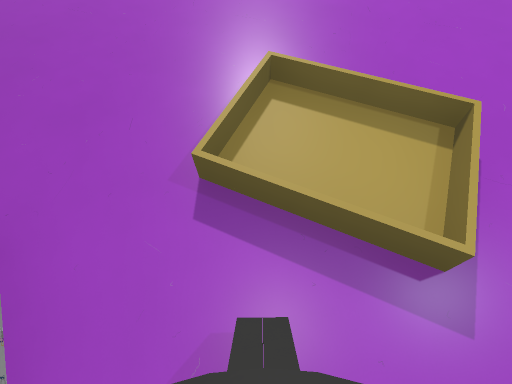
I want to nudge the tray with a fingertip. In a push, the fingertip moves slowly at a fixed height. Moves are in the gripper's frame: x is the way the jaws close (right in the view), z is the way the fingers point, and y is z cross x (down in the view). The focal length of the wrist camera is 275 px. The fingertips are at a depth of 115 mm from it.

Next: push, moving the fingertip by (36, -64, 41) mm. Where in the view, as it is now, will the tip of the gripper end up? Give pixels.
(323, 181)

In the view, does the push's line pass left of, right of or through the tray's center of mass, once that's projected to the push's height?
Through it

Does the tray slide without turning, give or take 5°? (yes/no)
yes
